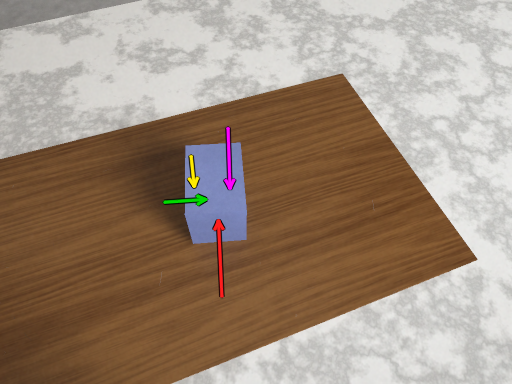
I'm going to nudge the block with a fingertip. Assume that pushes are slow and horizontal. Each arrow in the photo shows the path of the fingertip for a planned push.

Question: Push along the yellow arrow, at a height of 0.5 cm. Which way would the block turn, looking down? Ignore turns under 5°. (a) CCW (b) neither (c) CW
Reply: a
